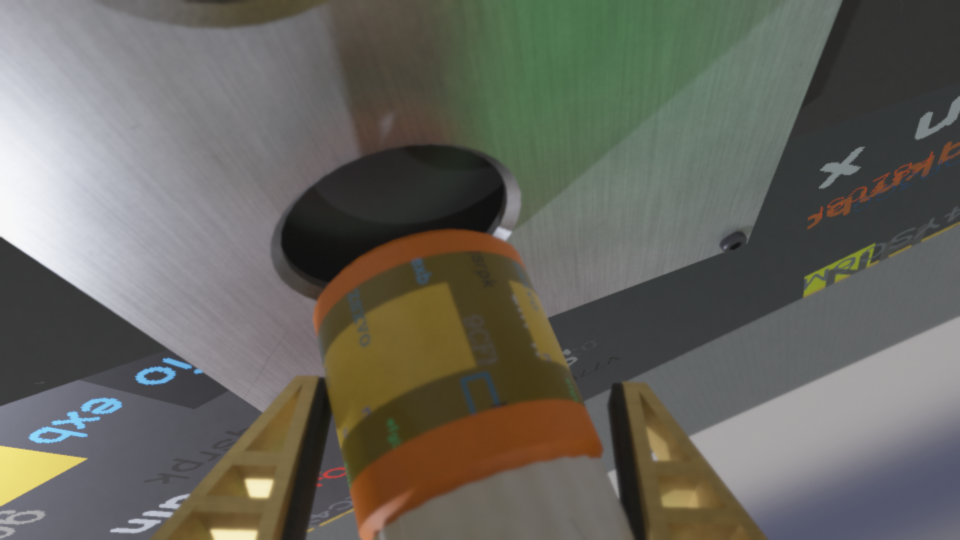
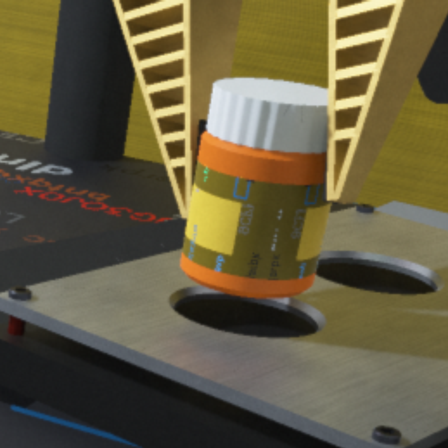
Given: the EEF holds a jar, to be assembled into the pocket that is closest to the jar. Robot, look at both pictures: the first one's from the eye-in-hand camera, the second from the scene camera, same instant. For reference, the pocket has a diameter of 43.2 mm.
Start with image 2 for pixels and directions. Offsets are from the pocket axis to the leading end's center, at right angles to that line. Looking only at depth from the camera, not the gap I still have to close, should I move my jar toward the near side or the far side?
Toward the far side.
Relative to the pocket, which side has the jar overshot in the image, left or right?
Left
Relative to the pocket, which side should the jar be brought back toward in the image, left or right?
Right
